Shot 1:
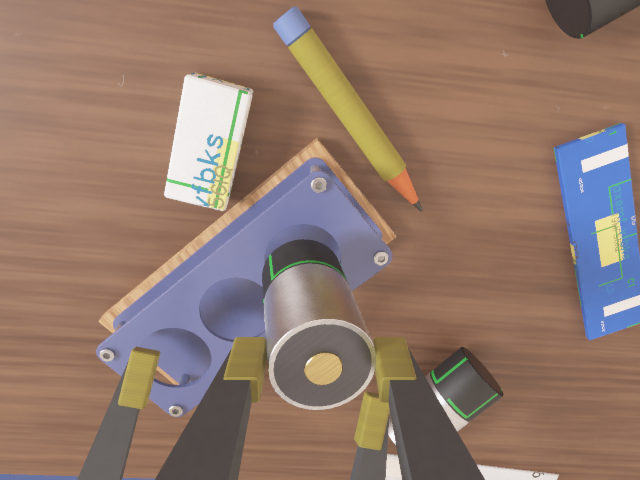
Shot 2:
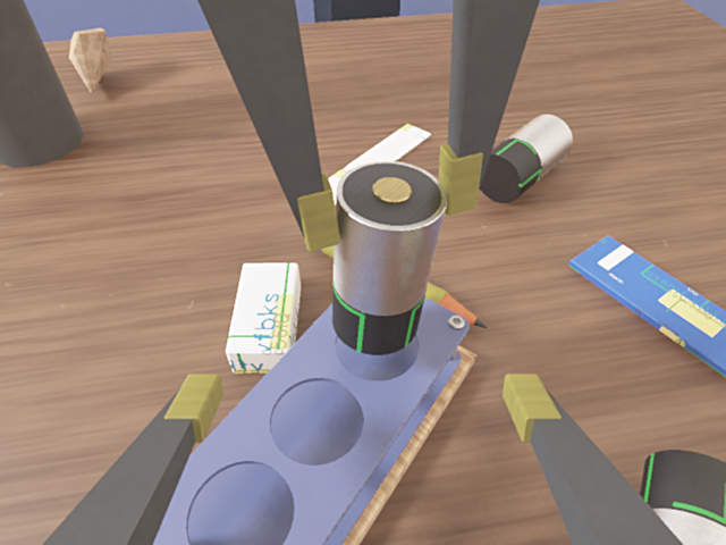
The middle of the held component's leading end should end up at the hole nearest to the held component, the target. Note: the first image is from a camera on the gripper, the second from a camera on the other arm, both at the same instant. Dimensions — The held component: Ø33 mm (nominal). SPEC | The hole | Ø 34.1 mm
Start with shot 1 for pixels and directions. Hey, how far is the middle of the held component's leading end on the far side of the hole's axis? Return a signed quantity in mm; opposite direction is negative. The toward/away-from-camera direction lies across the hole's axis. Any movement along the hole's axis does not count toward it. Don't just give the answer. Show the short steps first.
Shot 1: tip at (302, 275), hole at (302, 259)
Shot 2: tip at (375, 319), hole at (377, 344)
Let g be the gap along the axis, d the offset away from shot 1's camera, and s the offset to the right in shot 1
s ≈ -0.9 mm
In shot 1 it looks 6.5 mm out along the axis: 0.42 g + 0.91 d = 6.5
In shot 2 it looks 9.2 mm out along the axis: 0.57 g - 0.76 d + 0.31 s = 9.2
Solving: g = 16.2 mm, d = -0.3 mm
Answer: -0.3
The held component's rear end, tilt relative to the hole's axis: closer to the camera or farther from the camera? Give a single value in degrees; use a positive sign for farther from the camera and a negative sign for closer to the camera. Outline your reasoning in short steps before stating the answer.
If it were straight, the held component would be seen about 27° from end-on
It's seen about 27° from end-on
Its rear end leans 27 - 27 = 0°
Answer: 0
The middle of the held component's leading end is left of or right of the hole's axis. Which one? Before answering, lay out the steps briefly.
Tip at (302, 275), hole at (302, 259)
Gap along the axis ≈ 16.2 mm
Pushed straight in, it lands at (300, 259)
Its miss has a component of 2.1 px left
Scale that way ≈ 2.25 px/mm
Offset = 2.1 / 2.25 = 0.9 mm
Answer: Left
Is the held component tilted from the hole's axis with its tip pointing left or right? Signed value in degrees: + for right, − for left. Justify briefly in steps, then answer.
Tip at (302, 275)
50 mm back along its center line: (318, 345)
If it were straight, that would be at (307, 345)
The difference has a component of 10.8 px right
At about 3.13 px/mm, that's 10.8 / 3.13 = 3.5 mm
Its rear end leans asin(3.5 / 50) = 4° that way, so its tip points left
Answer: -4
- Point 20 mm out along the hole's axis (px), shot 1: (304, 280)
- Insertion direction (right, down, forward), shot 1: [-0.07, -0.38, 0.92]
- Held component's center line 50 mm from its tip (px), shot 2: (388, 220)
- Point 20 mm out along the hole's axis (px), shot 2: (377, 313)
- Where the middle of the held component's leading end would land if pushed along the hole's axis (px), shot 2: (374, 344)
